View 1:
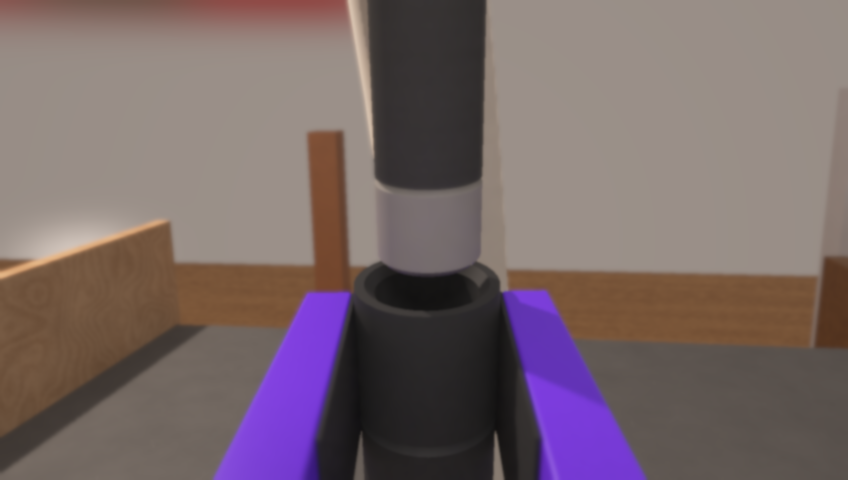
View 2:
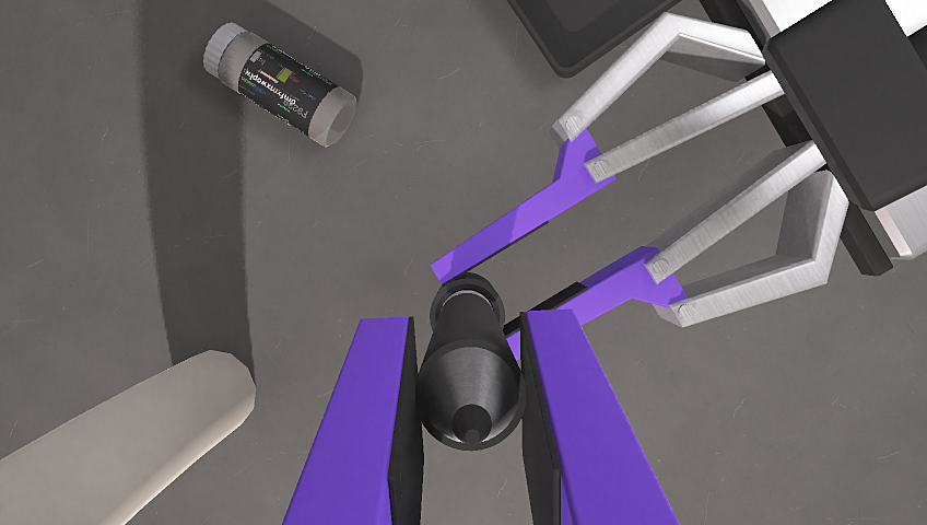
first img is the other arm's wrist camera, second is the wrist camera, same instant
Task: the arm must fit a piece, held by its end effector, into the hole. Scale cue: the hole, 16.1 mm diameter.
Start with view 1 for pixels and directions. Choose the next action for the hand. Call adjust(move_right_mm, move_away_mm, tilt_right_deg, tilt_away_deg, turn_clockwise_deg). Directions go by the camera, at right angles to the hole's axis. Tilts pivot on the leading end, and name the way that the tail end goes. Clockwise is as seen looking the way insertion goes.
adjust(-0.4, 0.0, 0, 0, 0)

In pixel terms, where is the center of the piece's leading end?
(429, 257)

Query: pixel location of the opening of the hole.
(426, 281)

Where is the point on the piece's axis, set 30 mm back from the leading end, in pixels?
(427, 49)

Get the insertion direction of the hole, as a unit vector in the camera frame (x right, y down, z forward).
[0.01, 0.93, 0.37]

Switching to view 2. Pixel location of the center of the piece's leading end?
(466, 316)

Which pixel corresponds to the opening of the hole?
(467, 316)

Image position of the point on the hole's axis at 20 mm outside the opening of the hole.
(467, 323)

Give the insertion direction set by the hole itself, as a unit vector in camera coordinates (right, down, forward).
[0.00, -0.02, 1.00]

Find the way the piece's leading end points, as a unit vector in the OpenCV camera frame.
[0.00, -0.02, 1.00]

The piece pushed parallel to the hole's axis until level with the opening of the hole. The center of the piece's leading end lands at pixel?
(466, 315)

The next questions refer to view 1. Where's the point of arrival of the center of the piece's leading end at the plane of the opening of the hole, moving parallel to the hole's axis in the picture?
(429, 281)
